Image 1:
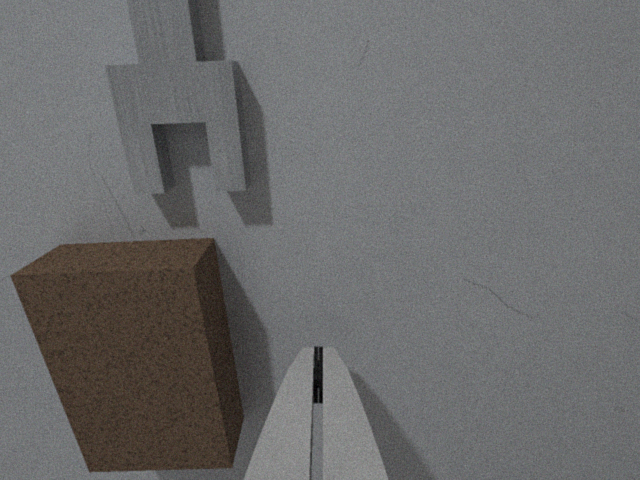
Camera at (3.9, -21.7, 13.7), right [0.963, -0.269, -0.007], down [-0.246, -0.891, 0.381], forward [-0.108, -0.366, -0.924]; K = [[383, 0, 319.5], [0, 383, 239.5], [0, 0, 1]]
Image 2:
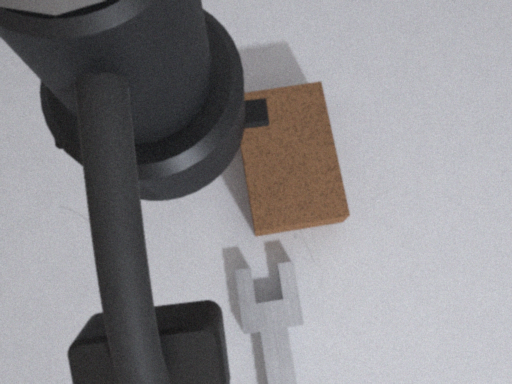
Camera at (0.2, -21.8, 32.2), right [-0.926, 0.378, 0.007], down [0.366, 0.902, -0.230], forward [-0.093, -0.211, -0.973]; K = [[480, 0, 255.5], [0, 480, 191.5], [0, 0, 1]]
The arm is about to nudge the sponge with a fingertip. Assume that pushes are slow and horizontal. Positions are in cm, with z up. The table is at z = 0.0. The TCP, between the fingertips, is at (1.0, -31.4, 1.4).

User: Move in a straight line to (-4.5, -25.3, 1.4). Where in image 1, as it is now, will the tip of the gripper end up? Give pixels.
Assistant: (122, 256)

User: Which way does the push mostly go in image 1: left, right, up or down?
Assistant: left

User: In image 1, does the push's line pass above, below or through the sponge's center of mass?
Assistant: Above it

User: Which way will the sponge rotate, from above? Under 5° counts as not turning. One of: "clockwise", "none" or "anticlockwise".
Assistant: anticlockwise

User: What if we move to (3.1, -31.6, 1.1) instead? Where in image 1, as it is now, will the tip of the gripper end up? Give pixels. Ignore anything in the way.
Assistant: (370, 346)
